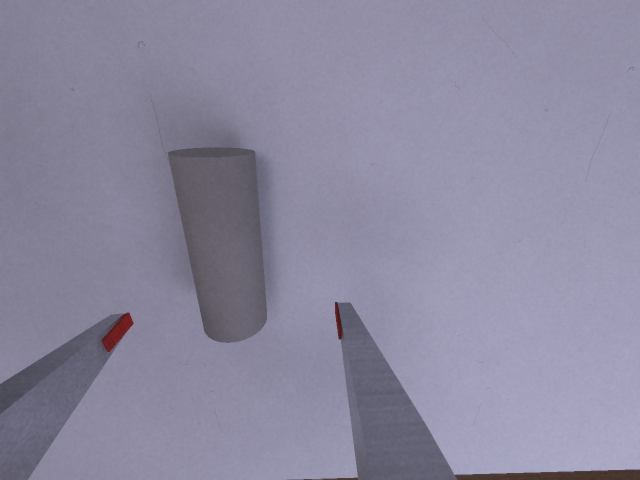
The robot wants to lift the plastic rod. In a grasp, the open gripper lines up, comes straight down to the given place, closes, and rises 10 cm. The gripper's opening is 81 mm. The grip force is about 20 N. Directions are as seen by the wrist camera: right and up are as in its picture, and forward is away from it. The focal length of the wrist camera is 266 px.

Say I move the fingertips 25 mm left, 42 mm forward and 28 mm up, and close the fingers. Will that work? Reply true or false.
true

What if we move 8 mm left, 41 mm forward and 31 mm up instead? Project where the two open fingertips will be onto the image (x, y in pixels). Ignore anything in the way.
(169, 240) and (316, 233)

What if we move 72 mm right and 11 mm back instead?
(311, 327) and (535, 315)

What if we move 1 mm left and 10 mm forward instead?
(146, 311) and (332, 301)

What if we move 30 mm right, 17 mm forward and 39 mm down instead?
(222, 392) and (397, 382)

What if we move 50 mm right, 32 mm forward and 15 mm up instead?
(271, 269) and (426, 262)

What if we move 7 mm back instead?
(117, 323) and (336, 312)

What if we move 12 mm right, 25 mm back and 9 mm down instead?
(112, 371) and (377, 356)
